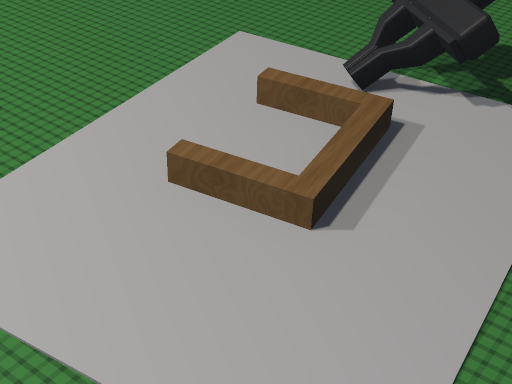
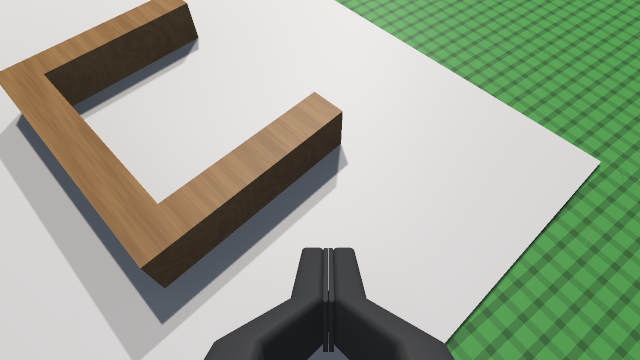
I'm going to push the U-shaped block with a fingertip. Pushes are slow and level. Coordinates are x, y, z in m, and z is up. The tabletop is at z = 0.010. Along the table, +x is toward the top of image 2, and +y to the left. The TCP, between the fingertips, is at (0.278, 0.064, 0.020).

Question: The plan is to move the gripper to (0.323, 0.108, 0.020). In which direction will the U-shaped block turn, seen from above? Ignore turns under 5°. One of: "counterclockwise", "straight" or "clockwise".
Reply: straight
